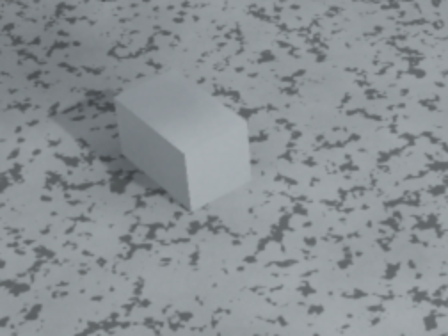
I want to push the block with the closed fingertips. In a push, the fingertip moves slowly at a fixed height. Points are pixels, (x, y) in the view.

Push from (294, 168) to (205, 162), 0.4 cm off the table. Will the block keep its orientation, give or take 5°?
No
